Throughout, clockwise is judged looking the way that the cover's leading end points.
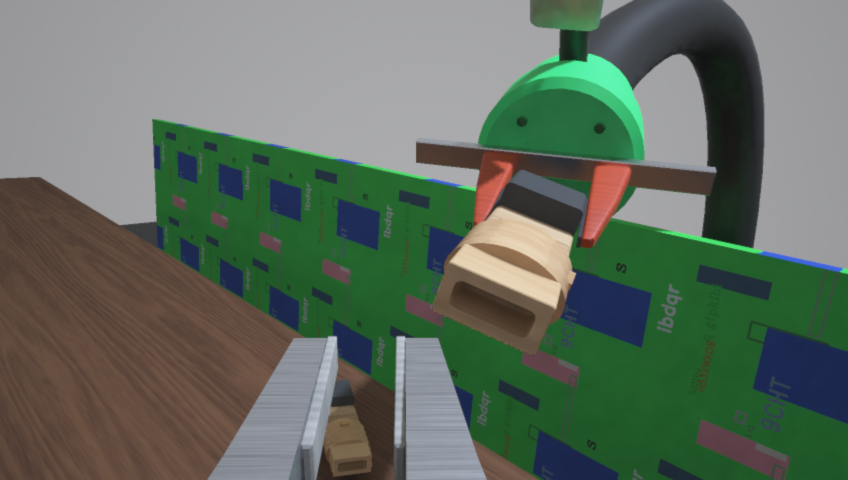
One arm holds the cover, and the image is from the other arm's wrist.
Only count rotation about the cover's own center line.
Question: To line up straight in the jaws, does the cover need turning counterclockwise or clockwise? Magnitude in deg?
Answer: Clockwise, 15°
